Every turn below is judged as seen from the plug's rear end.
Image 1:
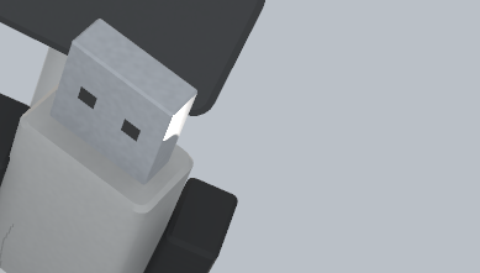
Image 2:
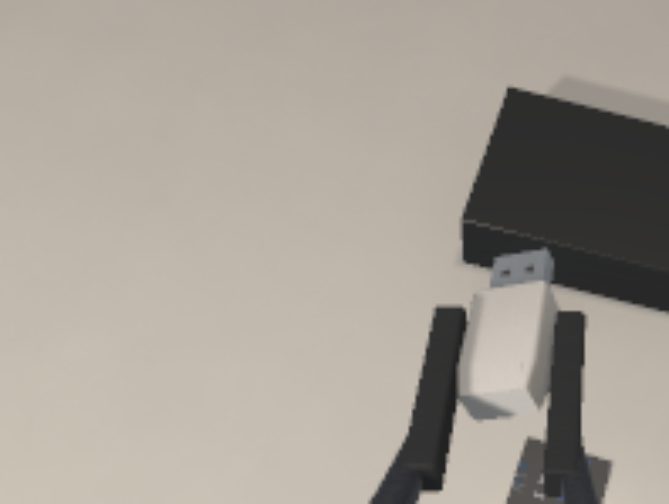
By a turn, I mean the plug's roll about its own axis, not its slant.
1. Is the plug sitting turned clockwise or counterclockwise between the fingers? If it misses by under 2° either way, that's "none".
Counterclockwise
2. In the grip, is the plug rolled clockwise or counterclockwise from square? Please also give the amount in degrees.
Counterclockwise, 18°
